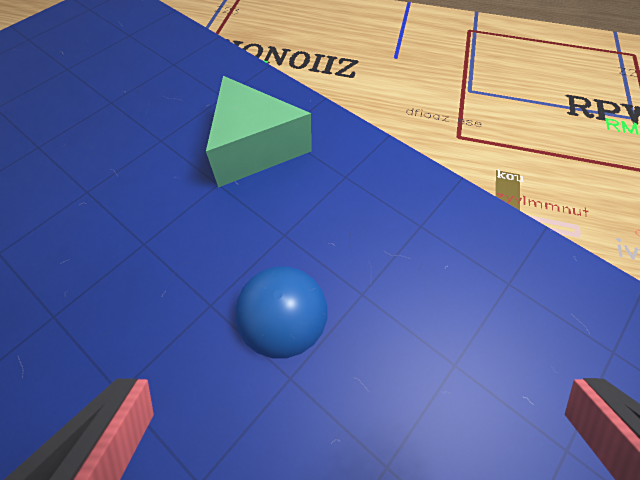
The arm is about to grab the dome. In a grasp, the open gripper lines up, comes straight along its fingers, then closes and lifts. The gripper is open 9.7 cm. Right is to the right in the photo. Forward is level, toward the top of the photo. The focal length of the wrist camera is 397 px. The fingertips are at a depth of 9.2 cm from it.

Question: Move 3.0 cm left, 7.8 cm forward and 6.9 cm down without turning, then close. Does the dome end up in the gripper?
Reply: No

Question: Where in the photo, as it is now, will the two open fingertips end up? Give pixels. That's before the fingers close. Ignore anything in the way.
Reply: (176, 248) and (377, 248)
